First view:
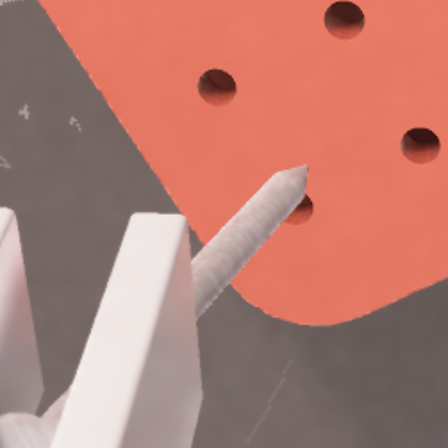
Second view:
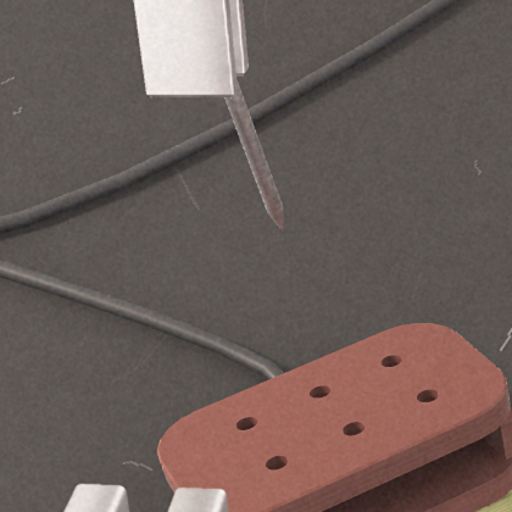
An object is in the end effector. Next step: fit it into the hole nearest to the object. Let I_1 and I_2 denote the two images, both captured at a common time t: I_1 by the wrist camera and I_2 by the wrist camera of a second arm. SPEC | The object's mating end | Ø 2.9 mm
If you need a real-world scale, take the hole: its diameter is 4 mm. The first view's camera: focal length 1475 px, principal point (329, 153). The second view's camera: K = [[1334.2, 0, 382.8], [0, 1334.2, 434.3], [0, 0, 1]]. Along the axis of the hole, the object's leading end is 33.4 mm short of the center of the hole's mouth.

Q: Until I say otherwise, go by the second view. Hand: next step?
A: Swing the object's rear end 5° to the right and 10° away from the viewer, pivoting on its tip. Shift the object 0.9 mm to the left and 1.1 mm toward the viewer. Then push it straight in.
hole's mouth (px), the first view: (344, 20)
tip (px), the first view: (306, 167)
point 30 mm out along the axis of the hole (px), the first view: (296, 142)
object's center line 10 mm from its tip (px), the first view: (258, 219)
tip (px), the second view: (282, 229)
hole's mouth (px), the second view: (320, 391)
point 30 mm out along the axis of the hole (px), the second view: (282, 251)
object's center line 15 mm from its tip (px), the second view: (256, 159)
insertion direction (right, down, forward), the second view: [0.19, 0.80, 0.58]
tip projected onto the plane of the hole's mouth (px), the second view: (324, 387)
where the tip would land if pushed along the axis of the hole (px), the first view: (357, 26)

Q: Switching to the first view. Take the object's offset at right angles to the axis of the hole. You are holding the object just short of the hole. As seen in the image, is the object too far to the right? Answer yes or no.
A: Yes

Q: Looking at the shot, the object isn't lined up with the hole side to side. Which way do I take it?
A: Left
